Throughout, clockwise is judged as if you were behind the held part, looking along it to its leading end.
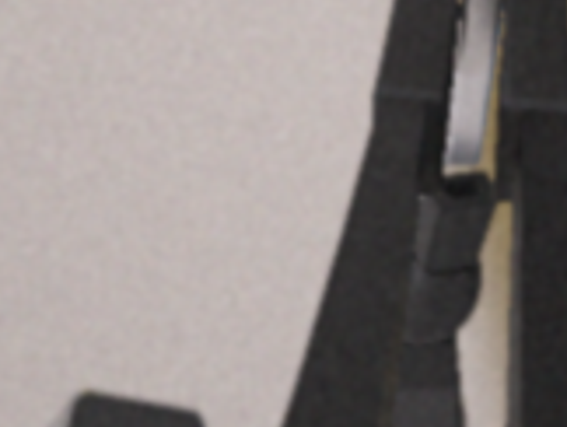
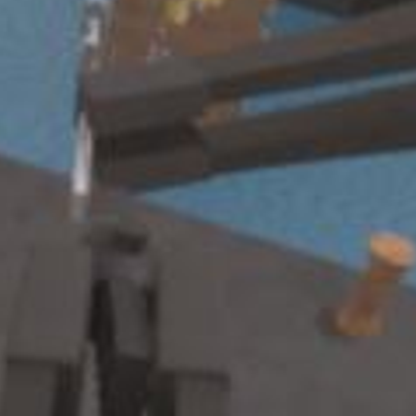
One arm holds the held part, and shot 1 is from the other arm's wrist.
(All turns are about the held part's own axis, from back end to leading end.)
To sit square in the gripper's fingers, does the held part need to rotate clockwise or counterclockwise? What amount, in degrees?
9° counterclockwise
